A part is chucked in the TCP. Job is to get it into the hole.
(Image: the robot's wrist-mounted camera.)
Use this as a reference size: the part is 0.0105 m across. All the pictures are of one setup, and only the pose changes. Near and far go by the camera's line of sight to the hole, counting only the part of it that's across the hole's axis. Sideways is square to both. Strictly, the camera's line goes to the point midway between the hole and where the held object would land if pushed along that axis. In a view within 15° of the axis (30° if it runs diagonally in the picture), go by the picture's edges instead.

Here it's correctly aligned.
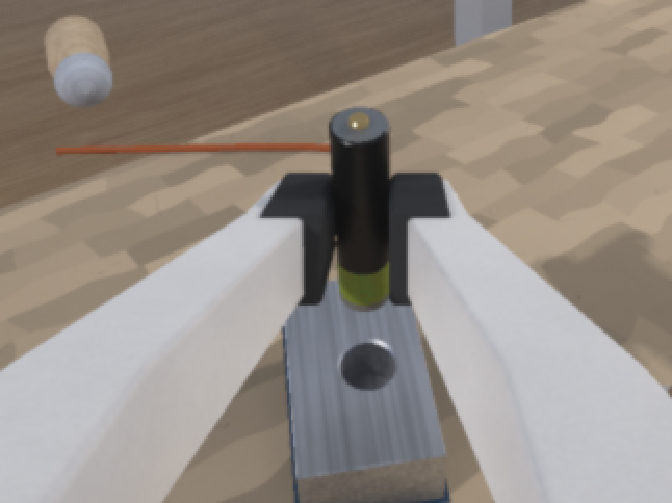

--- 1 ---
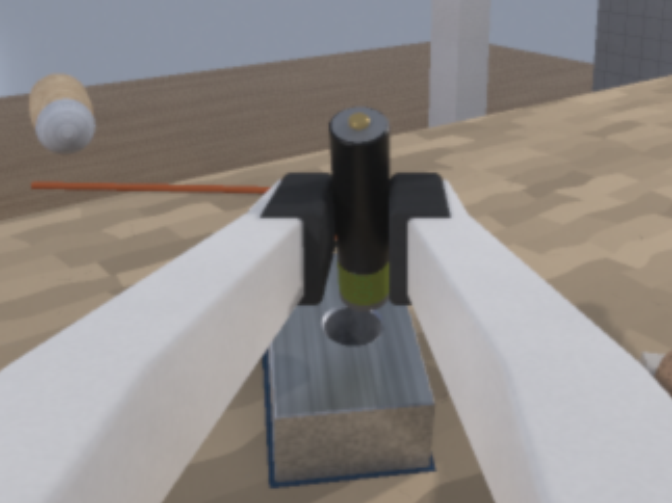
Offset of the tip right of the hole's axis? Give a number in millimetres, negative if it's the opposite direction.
2.1
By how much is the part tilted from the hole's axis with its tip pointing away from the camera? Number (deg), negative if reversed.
11.7
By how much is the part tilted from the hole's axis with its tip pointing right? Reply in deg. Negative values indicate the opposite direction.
3.3
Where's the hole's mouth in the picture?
[353, 324]
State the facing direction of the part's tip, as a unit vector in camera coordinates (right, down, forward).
[0.00, 0.80, 0.60]
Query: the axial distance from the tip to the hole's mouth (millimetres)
10.4 mm

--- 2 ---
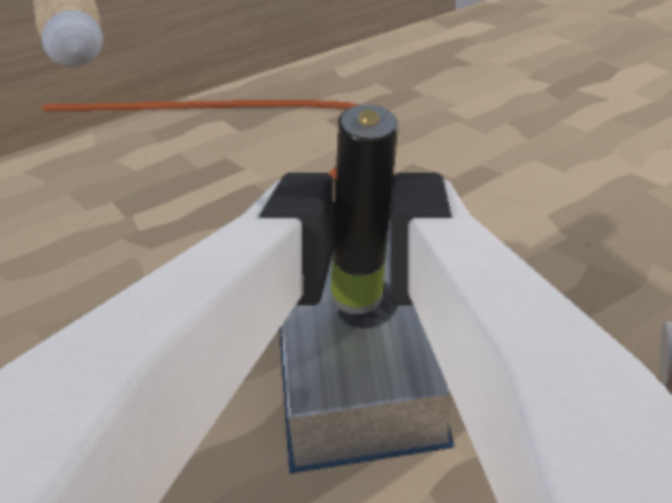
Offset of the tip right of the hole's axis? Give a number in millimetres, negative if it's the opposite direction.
-1.9
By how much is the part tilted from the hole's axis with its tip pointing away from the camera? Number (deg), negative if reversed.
-1.9
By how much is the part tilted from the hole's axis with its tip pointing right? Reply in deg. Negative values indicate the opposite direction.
-4.5
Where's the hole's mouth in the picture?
[365, 302]
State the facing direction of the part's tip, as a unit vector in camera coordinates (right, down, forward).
[-0.08, 0.82, 0.57]
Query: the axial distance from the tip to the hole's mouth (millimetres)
3.4 mm

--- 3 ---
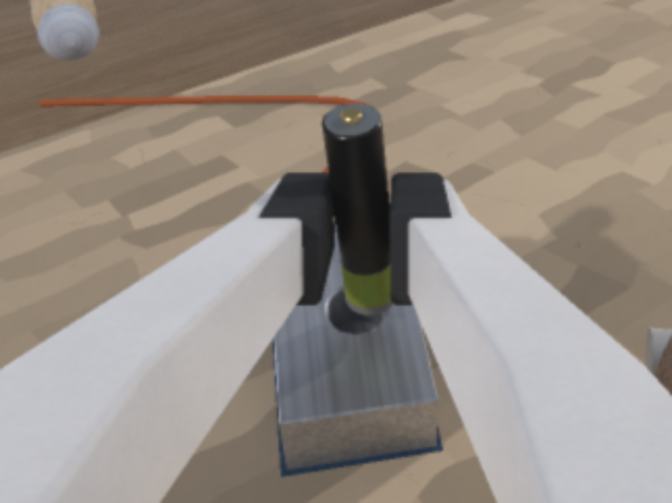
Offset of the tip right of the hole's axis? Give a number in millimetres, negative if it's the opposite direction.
3.3
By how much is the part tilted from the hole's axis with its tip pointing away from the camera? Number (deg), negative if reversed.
-5.0
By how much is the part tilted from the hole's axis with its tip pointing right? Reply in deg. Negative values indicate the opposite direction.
3.2
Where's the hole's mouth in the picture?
[356, 308]
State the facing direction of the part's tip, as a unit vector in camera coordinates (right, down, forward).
[0.06, 0.83, 0.56]
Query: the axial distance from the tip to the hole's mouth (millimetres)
6.8 mm

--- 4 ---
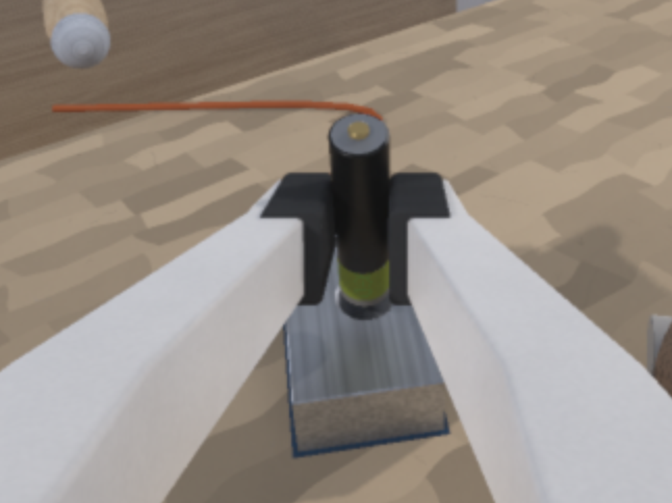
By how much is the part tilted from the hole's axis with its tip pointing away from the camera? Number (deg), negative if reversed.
5.2
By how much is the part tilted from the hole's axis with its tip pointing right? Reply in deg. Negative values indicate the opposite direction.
0.2
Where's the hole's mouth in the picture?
[365, 295]
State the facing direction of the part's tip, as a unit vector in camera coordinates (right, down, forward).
[0.00, 0.74, 0.67]
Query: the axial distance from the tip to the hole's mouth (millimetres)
8.8 mm

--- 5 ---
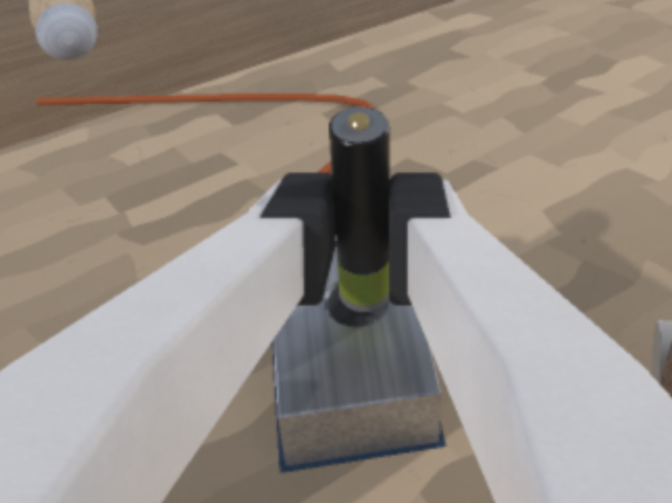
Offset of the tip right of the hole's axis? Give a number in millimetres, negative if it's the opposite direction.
1.7
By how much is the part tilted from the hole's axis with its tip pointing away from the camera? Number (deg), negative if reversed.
-0.8
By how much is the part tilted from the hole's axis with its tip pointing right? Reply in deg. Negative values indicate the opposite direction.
-0.1
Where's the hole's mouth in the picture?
[356, 300]
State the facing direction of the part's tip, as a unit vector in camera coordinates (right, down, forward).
[0.00, 0.80, 0.60]
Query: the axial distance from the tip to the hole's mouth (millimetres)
2.2 mm

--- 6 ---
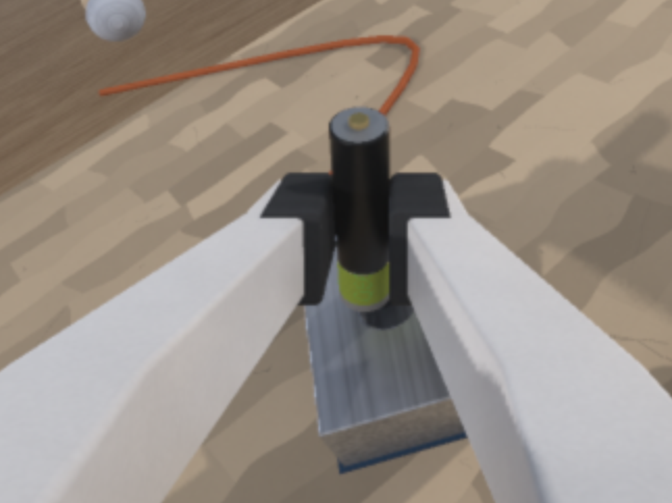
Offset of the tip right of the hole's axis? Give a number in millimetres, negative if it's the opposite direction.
-3.0
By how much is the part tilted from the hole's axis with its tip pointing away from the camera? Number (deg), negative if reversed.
-4.1
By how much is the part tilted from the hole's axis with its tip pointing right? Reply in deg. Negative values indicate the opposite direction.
-16.7
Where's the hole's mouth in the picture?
[386, 299]
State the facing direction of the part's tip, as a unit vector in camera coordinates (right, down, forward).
[0.00, 0.80, 0.60]
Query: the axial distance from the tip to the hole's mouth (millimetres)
2.9 mm

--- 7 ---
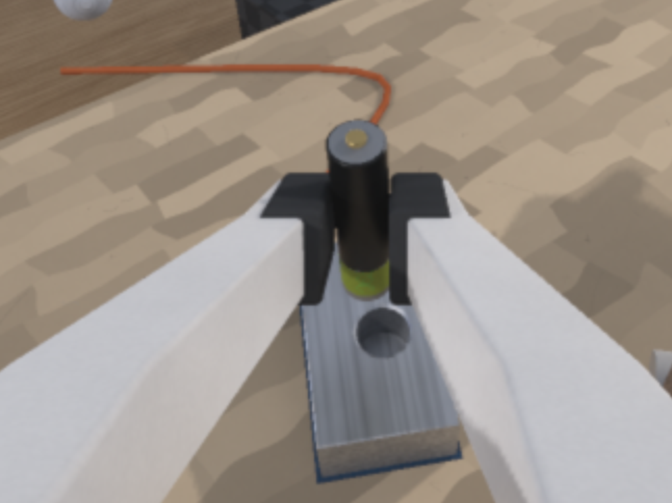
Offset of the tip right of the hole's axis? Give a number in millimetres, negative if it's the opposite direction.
-2.8
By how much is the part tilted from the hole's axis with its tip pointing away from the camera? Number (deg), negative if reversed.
-0.8
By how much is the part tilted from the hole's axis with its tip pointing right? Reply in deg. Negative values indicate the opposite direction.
0.8
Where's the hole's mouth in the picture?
[382, 330]
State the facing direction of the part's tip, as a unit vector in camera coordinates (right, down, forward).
[0.02, 0.69, 0.73]
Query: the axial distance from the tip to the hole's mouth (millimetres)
22.3 mm
